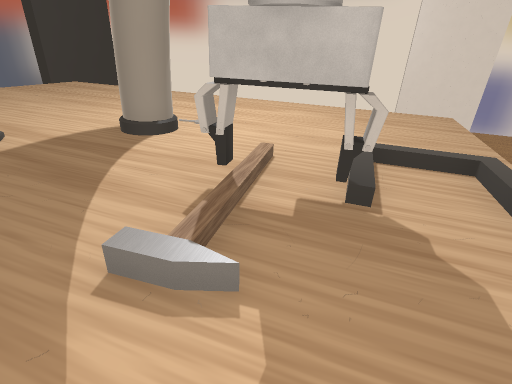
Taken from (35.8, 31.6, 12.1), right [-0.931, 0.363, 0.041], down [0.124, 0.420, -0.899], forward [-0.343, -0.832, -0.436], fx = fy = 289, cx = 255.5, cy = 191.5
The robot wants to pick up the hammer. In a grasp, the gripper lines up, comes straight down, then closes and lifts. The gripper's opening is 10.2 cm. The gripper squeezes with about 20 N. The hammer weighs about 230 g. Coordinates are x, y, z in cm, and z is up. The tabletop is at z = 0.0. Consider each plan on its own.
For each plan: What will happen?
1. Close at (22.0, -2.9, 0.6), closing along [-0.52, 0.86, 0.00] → It swings in the fingers, since they grip too far from its center of mass.
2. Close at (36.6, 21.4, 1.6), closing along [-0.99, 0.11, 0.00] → The fingers miss it, and close on air.
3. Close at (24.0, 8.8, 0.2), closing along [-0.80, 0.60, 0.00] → A finger hits the U-shaped part on the way in.
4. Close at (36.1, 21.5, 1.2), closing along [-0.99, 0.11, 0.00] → The fingers miss it, and close on air.
